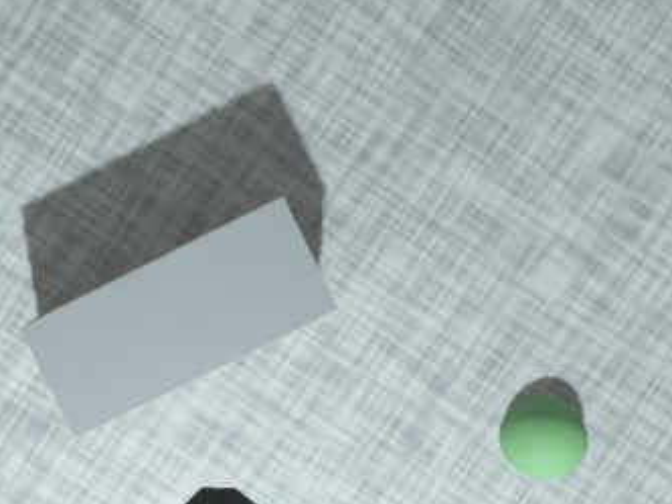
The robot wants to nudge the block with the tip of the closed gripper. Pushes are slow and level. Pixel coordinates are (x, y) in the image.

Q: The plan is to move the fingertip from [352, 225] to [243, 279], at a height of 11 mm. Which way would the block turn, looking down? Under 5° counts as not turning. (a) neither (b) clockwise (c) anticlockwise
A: a
